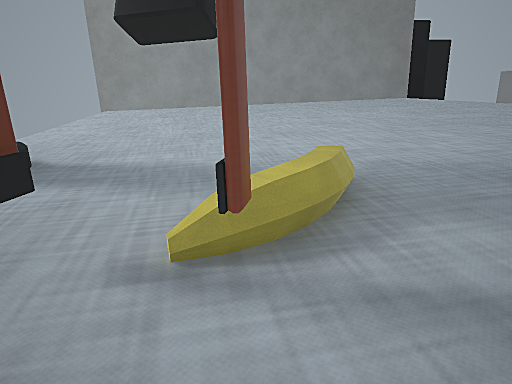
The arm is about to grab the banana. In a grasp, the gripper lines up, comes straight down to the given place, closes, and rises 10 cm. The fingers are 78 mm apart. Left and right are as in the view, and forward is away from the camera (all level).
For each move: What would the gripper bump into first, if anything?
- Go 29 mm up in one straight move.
Nothing
